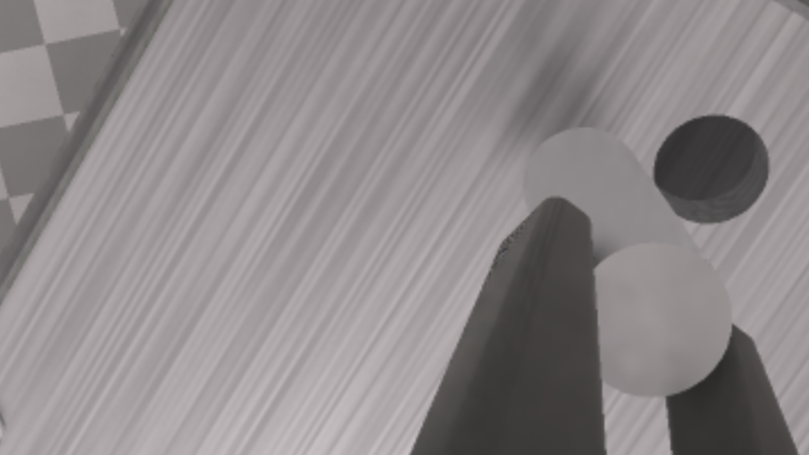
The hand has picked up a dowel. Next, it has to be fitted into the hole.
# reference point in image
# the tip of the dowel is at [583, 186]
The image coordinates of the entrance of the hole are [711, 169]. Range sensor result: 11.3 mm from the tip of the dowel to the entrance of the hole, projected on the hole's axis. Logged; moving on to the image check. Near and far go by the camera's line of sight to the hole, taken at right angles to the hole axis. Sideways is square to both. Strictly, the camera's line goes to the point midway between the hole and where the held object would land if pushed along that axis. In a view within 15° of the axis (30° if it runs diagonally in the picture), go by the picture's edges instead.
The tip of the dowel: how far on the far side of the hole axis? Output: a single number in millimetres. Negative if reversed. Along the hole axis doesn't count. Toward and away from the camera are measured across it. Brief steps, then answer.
Tip at [583, 186], hole at [711, 169]
Gap along the axis ≈ 11.3 mm
Pushed straight in, it lands at [569, 150]
Its miss has a component of 75.3 px nearer to the camera
Scale that way ≈ 8.0 px/mm
Offset = 75.3 / 8.0 = 9.4 mm
So: -9.4

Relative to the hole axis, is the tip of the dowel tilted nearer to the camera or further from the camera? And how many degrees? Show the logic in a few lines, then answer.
If it were straight, the dowel would be seen about 23° from end-on
It's seen about 13° from end-on
Its rear end leans 23 - 13 = 10° nearer to the camera, so its tip points further from the camera
So: Further, 10 degrees

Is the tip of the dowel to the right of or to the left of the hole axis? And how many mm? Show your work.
Tip at [583, 186], hole at [711, 169]
Gap along the axis ≈ 11.3 mm
Pushed straight in, it lands at [569, 150]
Its miss has a component of 120.8 px to the left
Scale that way ≈ 8.7 px/mm
Offset = 120.8 / 8.7 = 13.9 mm
So: Left, 13.9 mm

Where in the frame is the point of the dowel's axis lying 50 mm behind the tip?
[642, 301]

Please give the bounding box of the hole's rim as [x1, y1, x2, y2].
[653, 115, 769, 223]

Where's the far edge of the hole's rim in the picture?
[733, 218]

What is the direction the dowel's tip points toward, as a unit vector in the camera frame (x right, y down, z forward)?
[0.00, -0.15, 0.99]

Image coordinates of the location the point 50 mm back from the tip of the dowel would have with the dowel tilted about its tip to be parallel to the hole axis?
[661, 396]
